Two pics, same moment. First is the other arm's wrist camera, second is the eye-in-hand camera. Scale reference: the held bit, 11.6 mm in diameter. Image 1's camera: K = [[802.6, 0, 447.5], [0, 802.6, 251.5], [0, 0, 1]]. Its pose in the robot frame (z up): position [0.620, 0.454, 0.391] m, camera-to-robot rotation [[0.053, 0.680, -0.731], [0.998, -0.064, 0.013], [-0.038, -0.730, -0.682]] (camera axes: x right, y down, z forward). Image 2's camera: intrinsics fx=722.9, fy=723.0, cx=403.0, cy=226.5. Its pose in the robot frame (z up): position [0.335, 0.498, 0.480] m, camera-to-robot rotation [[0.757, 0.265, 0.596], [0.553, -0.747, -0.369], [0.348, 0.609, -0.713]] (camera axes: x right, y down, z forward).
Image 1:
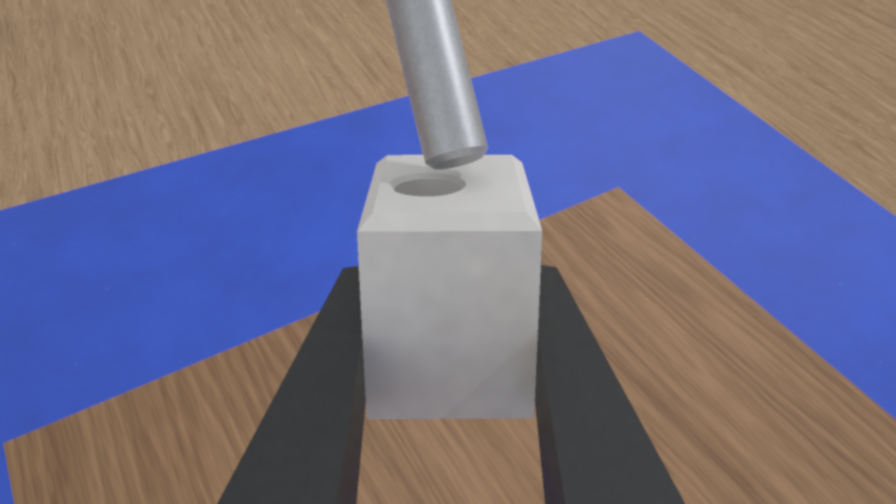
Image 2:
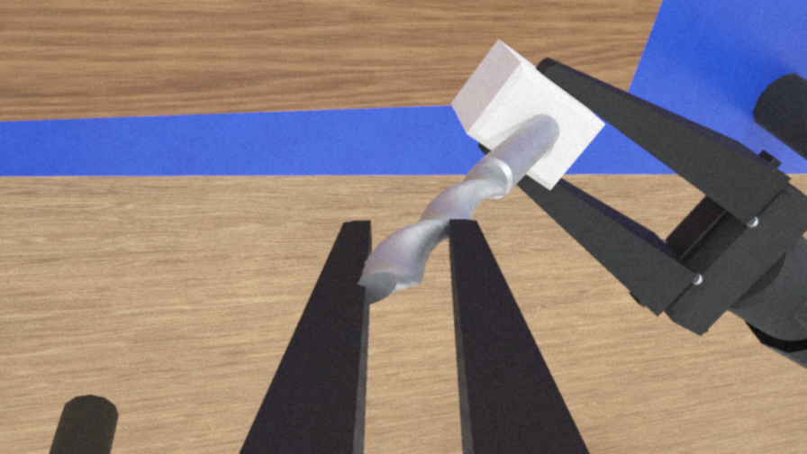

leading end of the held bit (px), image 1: [458, 162]
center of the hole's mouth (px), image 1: [427, 184]
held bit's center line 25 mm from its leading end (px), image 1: [425, 28]
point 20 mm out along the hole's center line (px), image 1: [425, 70]
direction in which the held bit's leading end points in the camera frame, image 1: [0.23, 0.97, -0.07]
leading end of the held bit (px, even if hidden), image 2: [543, 130]
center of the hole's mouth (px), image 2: [535, 143]
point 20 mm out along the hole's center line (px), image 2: [551, 164]
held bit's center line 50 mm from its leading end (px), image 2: [498, 172]
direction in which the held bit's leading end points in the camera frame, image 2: [0.41, -0.34, 0.85]
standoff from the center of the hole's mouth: 3.4 mm
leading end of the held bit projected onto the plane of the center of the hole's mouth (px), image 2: [540, 127]
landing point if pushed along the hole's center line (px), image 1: [458, 180]

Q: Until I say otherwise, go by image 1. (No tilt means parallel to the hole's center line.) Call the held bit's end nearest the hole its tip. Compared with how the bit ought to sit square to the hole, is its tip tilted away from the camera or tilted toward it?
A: Toward it

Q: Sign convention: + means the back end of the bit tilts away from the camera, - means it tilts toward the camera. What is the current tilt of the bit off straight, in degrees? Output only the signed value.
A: +27

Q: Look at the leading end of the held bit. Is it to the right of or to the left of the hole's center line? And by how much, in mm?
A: right, 5.5 mm

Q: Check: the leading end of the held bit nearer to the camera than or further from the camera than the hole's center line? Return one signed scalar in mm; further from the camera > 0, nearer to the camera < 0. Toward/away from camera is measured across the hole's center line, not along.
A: +2.1

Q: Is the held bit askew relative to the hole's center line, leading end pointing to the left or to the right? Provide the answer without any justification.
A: right

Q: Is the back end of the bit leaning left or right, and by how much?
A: Left, 13°
